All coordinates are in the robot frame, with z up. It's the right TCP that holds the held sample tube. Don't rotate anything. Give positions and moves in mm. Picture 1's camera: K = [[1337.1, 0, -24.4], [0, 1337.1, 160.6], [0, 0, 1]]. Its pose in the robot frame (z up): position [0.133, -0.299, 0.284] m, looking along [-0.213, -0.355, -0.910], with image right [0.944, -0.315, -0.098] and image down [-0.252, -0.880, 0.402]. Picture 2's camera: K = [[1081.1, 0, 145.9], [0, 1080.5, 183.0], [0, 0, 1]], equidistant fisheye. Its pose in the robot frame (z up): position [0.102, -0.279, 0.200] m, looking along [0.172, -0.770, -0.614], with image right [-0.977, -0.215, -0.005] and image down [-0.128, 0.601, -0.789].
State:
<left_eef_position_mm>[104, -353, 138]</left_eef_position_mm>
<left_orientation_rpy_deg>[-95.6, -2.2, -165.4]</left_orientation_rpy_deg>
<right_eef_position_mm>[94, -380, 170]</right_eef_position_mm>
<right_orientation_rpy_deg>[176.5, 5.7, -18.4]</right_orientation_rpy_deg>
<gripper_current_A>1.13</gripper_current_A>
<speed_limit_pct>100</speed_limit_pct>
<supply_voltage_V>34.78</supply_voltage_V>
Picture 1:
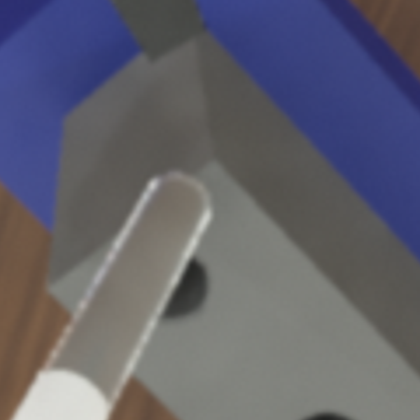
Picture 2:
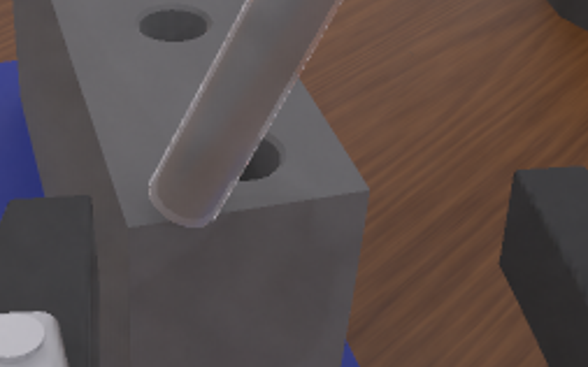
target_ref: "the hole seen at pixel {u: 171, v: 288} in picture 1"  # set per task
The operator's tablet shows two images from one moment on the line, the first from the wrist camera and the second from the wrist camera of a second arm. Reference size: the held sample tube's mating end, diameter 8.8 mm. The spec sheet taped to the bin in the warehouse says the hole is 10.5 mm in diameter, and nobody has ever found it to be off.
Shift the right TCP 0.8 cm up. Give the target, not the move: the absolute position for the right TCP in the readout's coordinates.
[94, -380, 178]

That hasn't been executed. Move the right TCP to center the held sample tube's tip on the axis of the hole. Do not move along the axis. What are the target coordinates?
[89, -394, 170]
